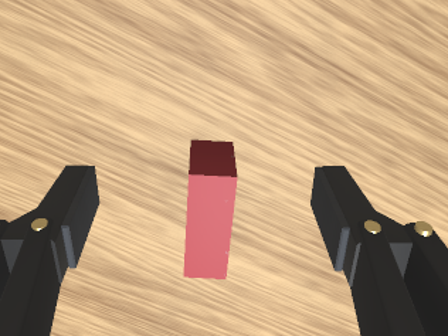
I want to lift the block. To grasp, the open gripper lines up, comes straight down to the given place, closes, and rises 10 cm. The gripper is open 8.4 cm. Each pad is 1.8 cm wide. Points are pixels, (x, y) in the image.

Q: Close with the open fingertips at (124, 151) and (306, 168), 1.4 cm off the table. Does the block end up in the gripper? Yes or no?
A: Yes
